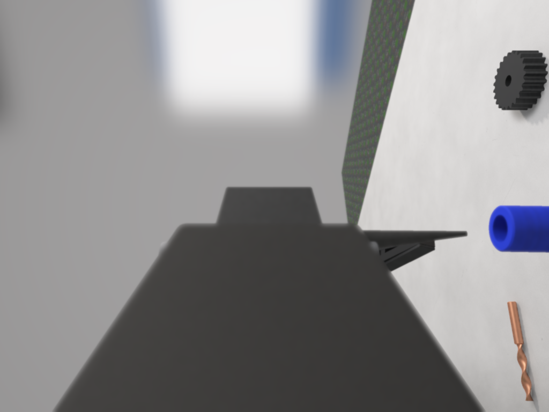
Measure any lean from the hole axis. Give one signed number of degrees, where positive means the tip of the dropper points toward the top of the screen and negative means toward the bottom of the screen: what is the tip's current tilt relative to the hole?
5

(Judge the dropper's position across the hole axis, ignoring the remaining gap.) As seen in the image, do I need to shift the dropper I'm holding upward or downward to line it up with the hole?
upward

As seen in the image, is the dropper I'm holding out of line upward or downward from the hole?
downward

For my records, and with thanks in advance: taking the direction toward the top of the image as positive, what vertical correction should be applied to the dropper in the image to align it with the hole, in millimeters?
+1.5 mm

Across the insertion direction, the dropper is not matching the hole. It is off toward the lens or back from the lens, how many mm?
Toward the lens, 3.0 mm.

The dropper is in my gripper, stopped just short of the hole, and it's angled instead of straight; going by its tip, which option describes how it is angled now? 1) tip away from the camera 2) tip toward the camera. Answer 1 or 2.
2

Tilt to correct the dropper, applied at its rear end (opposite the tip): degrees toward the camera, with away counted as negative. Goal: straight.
4°
